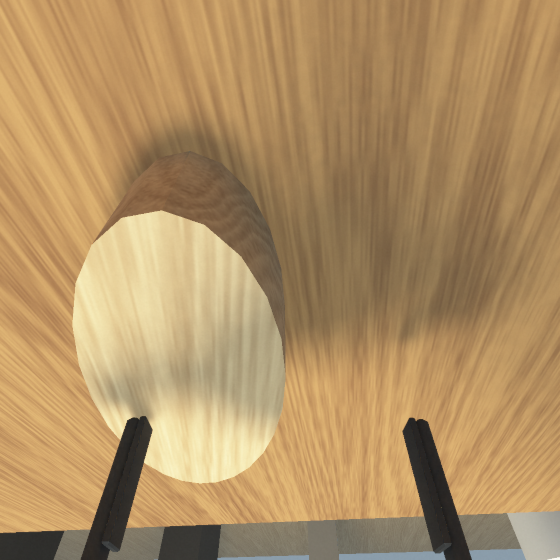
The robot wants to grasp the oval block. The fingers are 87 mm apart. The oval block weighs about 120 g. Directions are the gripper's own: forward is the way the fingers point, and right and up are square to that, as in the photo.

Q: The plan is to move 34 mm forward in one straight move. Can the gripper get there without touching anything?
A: No

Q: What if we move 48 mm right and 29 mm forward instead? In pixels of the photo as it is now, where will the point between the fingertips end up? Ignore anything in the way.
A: (395, 354)

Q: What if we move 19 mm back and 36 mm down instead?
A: (277, 518)

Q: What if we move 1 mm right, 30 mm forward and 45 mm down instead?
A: (280, 407)

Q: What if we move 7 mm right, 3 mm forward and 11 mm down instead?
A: (295, 429)

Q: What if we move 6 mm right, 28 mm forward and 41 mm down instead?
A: (289, 407)
